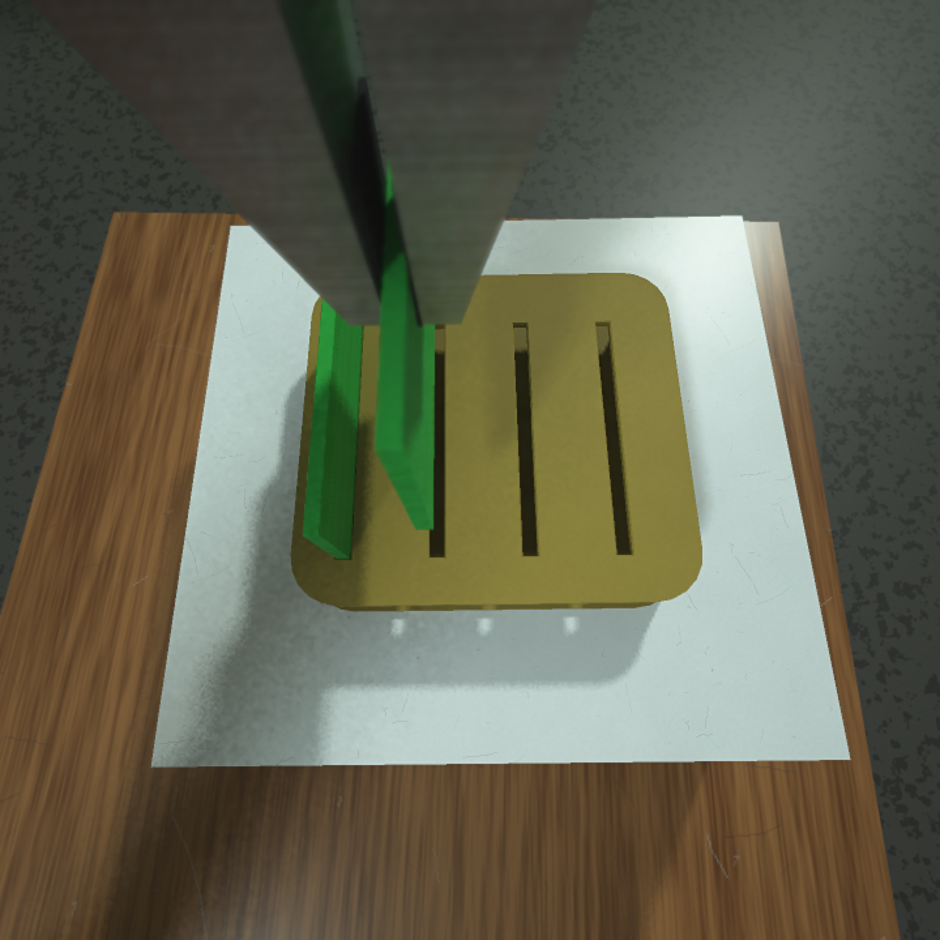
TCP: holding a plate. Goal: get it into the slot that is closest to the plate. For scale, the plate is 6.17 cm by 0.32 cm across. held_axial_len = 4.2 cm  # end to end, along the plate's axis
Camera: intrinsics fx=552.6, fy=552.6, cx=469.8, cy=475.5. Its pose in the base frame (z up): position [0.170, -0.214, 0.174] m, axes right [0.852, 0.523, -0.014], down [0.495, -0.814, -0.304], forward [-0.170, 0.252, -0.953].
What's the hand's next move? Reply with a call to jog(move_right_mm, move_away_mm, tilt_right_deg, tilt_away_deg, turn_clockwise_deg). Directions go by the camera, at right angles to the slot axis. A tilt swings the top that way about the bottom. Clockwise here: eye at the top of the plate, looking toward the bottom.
jog(0.1, -0.2, 0, 0, 0)
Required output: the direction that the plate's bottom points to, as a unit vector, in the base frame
[0.00, 0.00, -1.00]
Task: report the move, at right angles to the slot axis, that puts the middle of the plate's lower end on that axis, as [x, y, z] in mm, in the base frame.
[0.2, 0.0, 0.0]
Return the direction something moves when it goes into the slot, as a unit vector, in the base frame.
[0.00, 0.00, -1.00]
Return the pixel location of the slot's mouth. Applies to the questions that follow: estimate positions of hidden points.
(437, 433)
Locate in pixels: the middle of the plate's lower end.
(426, 379)
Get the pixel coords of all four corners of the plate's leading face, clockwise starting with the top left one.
(420, 251), (435, 251), (433, 529), (415, 530)
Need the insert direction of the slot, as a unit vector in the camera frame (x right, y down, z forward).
[0.01, 0.30, 0.95]
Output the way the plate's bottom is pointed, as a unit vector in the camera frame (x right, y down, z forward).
[0.01, 0.30, 0.95]
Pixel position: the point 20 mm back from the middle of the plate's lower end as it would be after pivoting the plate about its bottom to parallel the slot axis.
(415, 322)
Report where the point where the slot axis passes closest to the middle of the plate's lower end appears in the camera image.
(427, 379)
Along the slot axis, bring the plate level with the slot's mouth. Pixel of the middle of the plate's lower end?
(436, 432)
